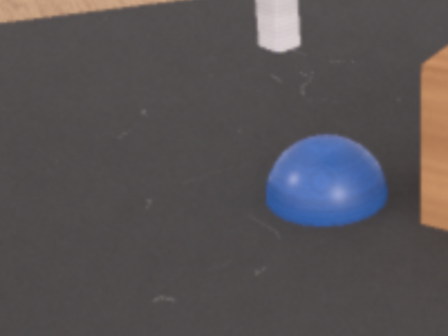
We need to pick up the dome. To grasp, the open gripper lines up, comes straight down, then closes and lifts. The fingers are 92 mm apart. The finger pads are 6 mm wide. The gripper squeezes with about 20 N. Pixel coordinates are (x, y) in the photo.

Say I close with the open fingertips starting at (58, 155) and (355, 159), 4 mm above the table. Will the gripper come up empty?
Yes
